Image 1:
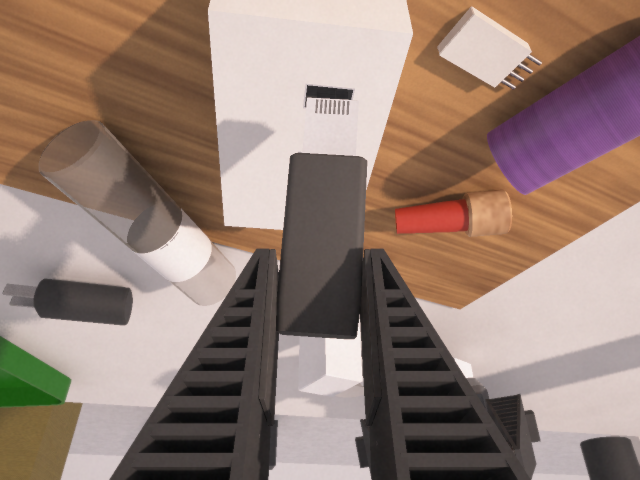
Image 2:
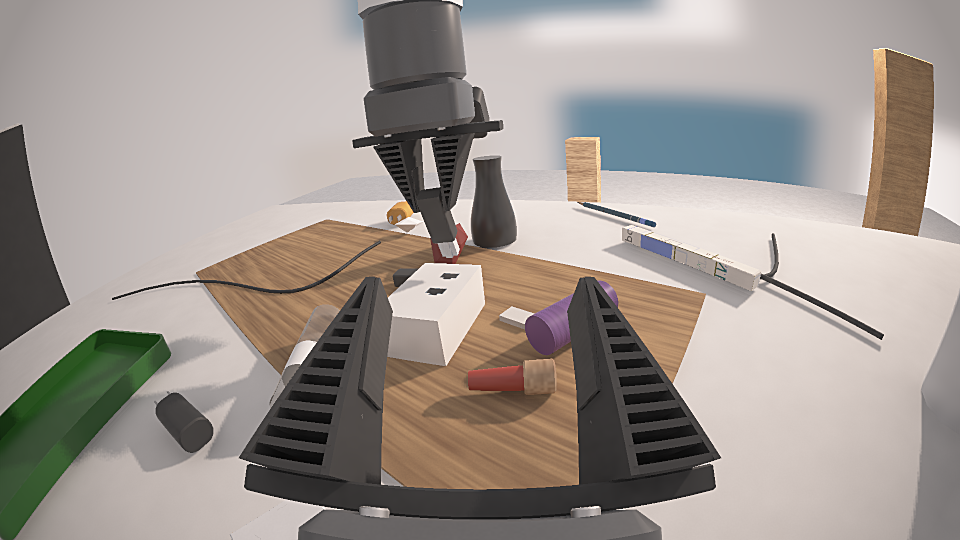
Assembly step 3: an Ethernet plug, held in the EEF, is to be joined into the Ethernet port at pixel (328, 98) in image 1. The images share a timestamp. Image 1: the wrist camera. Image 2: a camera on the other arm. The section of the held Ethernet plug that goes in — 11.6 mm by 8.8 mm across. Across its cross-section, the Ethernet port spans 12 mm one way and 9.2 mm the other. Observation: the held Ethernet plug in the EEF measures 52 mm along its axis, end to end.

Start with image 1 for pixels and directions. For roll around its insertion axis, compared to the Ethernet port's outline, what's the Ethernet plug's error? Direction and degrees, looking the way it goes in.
Counterclockwise 7°
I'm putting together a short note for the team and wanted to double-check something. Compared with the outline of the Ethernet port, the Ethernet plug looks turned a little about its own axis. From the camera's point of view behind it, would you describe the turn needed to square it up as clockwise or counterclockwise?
Clockwise
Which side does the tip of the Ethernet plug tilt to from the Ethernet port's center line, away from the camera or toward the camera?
Toward
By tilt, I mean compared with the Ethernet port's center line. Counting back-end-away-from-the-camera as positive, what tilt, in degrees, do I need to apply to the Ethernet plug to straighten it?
-20 degrees
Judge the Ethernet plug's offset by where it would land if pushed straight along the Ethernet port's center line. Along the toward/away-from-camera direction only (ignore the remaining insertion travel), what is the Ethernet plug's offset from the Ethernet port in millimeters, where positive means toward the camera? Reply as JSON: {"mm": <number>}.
{"mm": 8.7}
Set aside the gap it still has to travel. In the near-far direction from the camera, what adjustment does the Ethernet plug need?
Move it farther from the camera.
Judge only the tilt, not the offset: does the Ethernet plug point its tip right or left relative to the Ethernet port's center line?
Right
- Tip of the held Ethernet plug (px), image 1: (332, 106)
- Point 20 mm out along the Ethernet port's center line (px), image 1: (329, 152)
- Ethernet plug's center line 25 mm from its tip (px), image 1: (325, 208)
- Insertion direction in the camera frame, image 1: [0.00, -0.81, 0.58]
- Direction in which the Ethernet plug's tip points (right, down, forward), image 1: [0.07, -0.96, 0.26]
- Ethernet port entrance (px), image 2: (449, 275)
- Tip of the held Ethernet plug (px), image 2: (451, 252)
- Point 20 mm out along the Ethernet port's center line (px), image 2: (445, 249)
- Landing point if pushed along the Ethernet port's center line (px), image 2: (453, 270)
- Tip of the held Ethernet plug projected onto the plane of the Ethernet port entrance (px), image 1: (331, 69)
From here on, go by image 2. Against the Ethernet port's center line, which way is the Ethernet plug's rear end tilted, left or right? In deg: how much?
10 degrees left
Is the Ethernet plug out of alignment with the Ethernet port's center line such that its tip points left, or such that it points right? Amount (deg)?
10 degrees right
